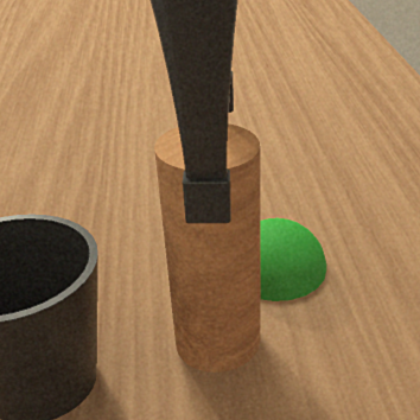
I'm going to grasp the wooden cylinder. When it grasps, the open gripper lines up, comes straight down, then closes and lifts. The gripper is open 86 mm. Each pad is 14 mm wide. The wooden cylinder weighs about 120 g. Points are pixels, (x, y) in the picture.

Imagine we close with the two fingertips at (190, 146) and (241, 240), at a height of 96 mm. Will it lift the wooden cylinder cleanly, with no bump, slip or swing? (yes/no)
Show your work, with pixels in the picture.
Way in: clear.
The fingers overlap it by 22 mm from their tips.
Width at the pads: 45 mm
Once gripped, the pads press on it head-on.
Weight: about 120 g
Center of mass: (213, 253), 2 mm horizontally from the middle of where it's gripped
The pads can hold that.
Answer: yes
